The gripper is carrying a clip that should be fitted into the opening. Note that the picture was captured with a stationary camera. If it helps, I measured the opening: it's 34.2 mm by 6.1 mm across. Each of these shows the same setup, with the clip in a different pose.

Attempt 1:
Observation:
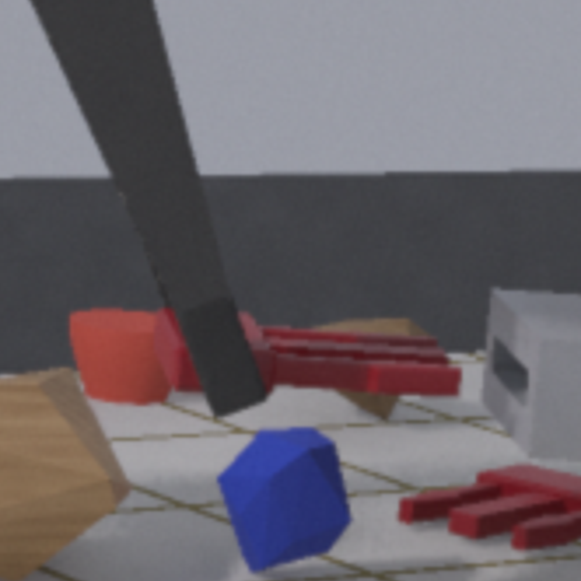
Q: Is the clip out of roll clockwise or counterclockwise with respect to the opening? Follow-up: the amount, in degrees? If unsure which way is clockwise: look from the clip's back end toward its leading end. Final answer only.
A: 0°
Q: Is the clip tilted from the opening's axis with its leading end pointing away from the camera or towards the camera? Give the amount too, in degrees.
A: 0°
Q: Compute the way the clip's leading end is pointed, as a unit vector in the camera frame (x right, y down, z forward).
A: [0.99, 0.06, 0.11]

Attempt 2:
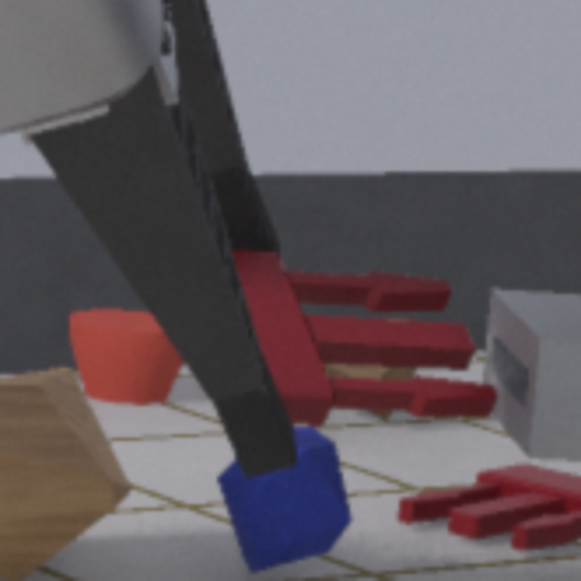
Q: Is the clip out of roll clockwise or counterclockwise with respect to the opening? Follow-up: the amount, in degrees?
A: 30° clockwise
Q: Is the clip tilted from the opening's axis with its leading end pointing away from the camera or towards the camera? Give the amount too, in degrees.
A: 15° away
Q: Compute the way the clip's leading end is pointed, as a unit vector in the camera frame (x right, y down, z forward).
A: [0.93, 0.04, 0.37]

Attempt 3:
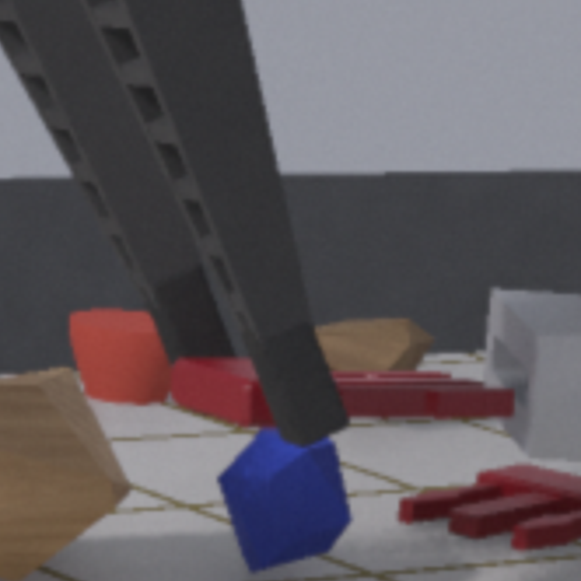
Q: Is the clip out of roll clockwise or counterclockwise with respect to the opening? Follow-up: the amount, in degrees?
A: 6° counterclockwise
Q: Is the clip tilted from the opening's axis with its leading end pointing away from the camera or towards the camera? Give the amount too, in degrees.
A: 12° away
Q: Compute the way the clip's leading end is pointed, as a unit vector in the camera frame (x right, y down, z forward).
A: [0.95, 0.00, 0.32]

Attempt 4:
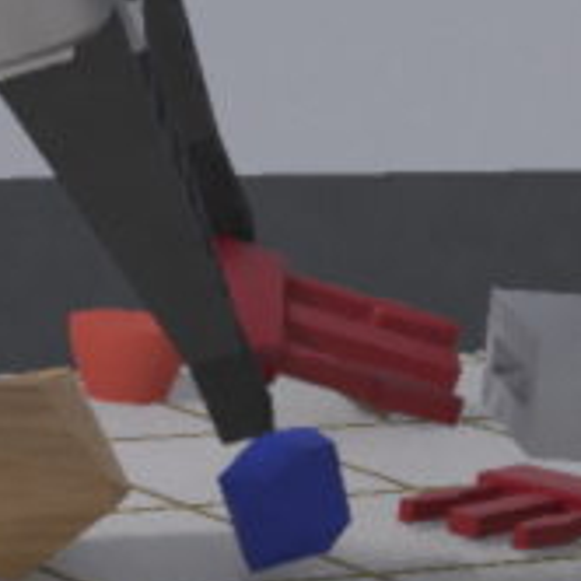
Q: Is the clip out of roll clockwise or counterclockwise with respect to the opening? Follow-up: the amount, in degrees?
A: 17° clockwise
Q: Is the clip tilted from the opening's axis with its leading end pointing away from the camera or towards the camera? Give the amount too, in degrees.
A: 1° away
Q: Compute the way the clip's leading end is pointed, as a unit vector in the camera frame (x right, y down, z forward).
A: [0.95, 0.28, 0.12]

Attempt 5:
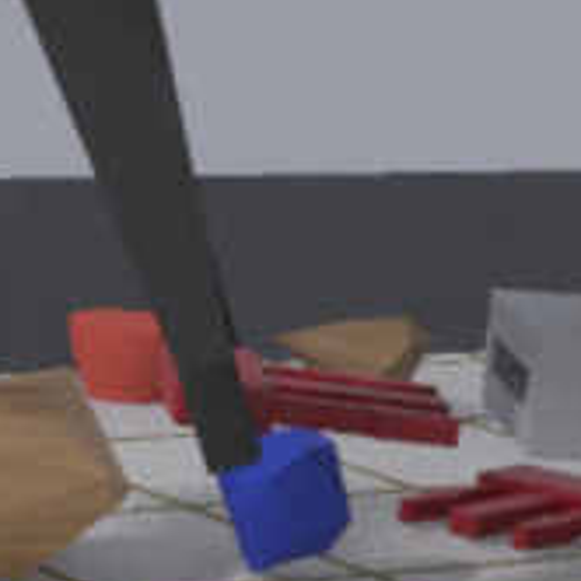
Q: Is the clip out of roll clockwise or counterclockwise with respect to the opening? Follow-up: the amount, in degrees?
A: 0°
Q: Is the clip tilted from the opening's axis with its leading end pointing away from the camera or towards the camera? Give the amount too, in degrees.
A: 0°
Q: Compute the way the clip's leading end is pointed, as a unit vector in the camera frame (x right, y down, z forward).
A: [0.99, 0.12, 0.10]

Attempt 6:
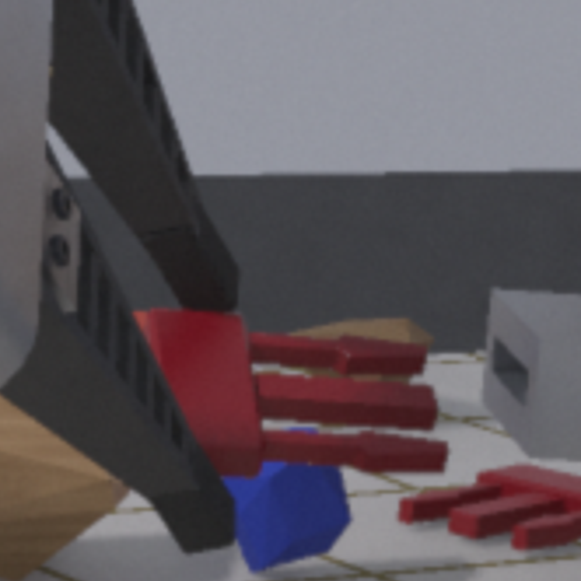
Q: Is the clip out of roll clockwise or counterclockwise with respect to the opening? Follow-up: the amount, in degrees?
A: 25° clockwise
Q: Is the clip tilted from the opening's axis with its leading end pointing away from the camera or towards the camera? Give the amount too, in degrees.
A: 3° away
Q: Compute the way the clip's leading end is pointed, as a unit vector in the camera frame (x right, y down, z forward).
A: [0.98, 0.07, 0.16]

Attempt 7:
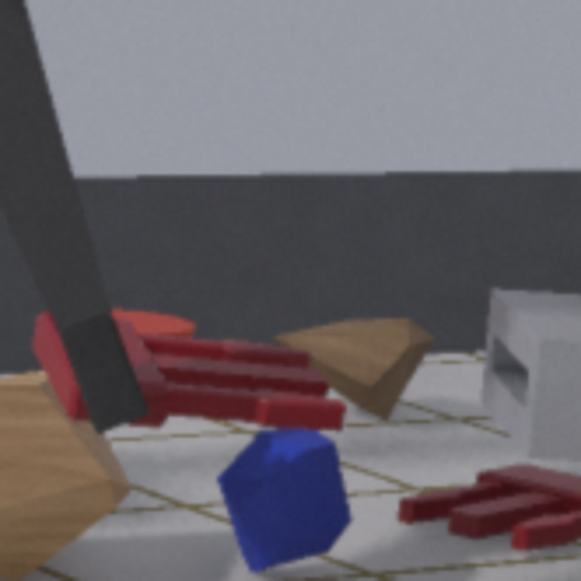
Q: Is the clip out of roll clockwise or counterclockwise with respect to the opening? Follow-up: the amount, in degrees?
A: 7° clockwise
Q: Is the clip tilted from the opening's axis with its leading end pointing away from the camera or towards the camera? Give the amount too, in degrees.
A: 8° away
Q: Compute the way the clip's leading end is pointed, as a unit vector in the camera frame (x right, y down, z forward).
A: [0.97, 0.09, 0.24]

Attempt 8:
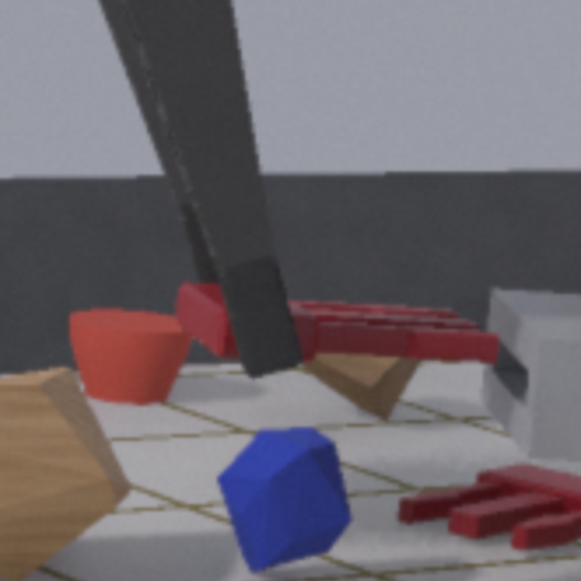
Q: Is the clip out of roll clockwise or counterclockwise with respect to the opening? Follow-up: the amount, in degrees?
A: 2° counterclockwise
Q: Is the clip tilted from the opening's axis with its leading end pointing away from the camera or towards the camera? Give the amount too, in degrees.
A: 5° away
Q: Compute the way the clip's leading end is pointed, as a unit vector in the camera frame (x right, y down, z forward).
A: [0.98, 0.06, 0.20]
